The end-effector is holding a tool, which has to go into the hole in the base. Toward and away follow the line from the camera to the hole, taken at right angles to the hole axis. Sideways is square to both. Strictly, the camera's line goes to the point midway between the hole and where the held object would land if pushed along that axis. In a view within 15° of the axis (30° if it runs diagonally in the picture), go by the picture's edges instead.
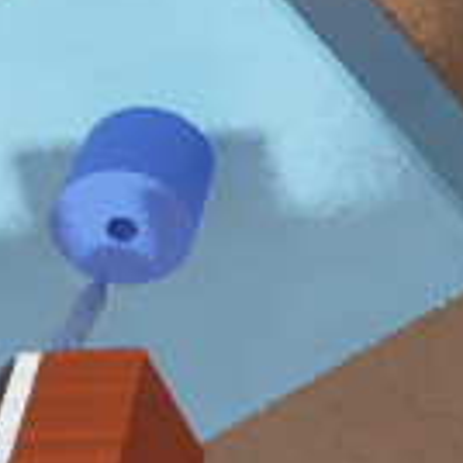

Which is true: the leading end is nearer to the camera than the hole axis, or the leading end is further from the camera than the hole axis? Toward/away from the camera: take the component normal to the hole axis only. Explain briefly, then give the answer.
Leading end at (107, 272), hole at (122, 229)
Gap along the axis ≈ 1.3 mm
Pushed straight in, it lands at (111, 263)
Its miss has a component of 35.5 px further from the camera
Scale that way ≈ 8.39 px/mm
Offset = 35.5 / 8.39 = 4.2 mm
So: Further
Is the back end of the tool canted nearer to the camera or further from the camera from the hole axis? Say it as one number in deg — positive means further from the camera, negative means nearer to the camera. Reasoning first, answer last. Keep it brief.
Leading end at (107, 272)
10 mm back along its center line: (65, 346)
If it were straight, that would be at (75, 356)
The difference has a component of 6.4 px nearer to the camera
At about 8.89 px/mm, that's 6.4 / 8.89 = 0.7 mm
Its back end leans asin(0.7 / 10) = 4° that way, so its leading end points further from the camera
So: -4
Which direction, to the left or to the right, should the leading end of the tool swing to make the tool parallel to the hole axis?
Left
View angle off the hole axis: 42°
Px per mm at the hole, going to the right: 10.9
